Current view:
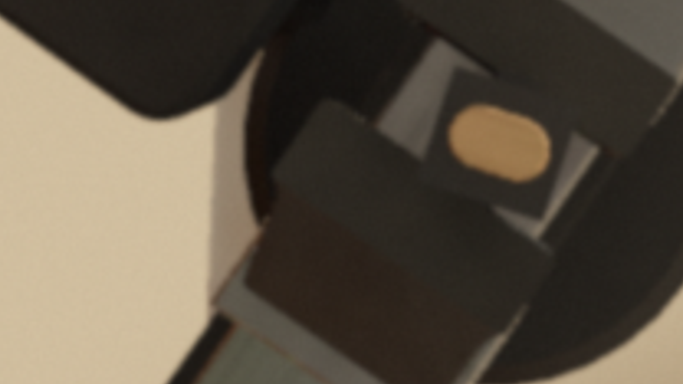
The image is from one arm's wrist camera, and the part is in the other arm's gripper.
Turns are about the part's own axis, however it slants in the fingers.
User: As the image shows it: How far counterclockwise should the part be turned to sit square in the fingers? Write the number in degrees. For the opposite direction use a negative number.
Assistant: -16
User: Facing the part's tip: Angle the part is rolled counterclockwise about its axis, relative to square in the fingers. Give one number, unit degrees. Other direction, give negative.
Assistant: 16
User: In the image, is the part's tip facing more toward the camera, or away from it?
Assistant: toward
